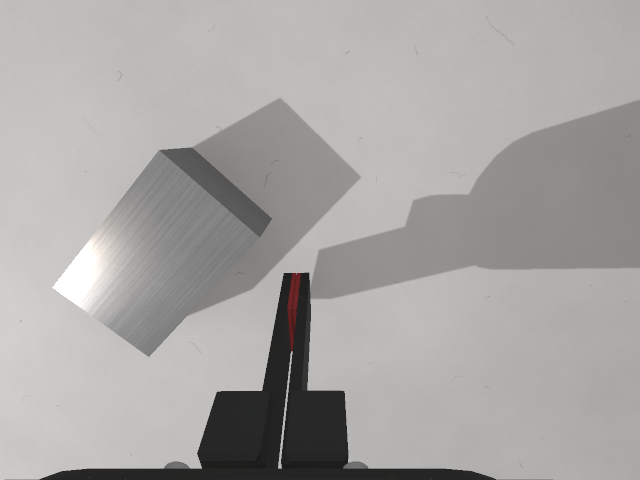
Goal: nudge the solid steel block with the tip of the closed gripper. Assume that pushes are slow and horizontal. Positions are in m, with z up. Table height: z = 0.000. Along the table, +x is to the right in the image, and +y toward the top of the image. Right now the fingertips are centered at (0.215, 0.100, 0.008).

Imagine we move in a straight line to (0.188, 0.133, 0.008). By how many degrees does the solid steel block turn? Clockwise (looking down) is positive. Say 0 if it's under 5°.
-28

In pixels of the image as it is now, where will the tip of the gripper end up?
(227, 214)
